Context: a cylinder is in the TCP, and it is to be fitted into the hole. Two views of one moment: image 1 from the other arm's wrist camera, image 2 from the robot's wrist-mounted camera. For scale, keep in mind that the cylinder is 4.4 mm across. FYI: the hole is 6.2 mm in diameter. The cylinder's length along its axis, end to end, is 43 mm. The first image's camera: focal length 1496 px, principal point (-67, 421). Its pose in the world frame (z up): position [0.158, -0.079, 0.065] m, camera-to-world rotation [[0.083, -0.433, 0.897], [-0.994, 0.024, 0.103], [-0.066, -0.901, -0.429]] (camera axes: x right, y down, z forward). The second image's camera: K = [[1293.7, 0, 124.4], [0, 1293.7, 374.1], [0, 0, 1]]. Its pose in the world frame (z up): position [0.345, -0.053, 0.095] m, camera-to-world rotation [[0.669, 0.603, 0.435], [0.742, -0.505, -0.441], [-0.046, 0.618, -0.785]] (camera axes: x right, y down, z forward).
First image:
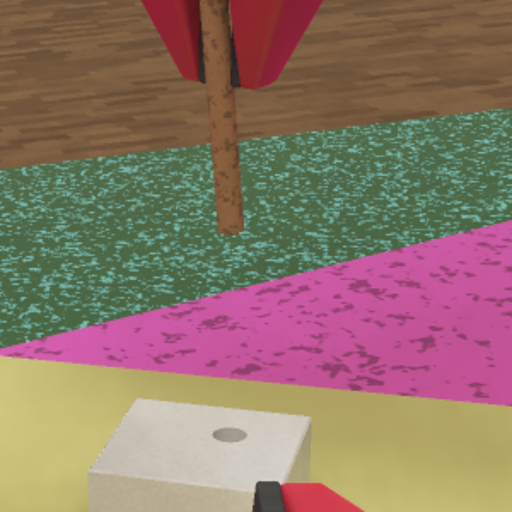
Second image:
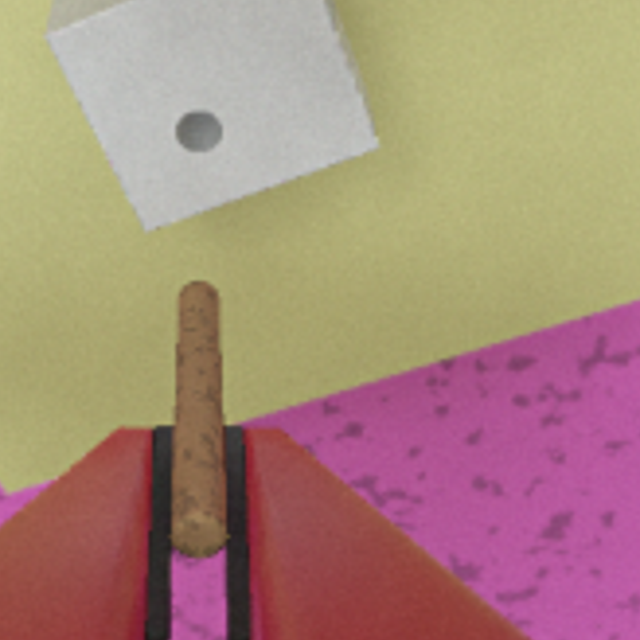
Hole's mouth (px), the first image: (229, 434)
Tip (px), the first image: (231, 231)
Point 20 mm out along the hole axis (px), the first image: (231, 333)
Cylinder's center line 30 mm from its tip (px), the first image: (218, 61)
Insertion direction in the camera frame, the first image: [0.07, 0.90, 0.43]
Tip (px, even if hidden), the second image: (198, 297)
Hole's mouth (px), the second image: (199, 131)
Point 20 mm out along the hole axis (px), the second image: (198, 211)
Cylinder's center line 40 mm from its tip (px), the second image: (198, 519)
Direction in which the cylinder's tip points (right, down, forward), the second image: [0.05, -0.49, 0.87]
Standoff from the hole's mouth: 39 mm
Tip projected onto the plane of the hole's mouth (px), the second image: (199, 126)
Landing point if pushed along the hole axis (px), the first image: (227, 436)
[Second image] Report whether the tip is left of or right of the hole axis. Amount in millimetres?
0 mm
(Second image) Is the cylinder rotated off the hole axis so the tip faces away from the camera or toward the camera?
Away
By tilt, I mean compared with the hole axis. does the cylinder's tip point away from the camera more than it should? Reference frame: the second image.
yes
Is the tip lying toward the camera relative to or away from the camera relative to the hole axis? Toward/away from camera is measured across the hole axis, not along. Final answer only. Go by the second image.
Toward
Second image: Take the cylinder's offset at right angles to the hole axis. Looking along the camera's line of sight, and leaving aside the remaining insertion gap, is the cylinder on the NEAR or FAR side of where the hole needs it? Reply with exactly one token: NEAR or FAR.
NEAR
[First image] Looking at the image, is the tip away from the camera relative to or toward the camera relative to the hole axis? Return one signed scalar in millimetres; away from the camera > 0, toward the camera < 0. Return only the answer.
-1
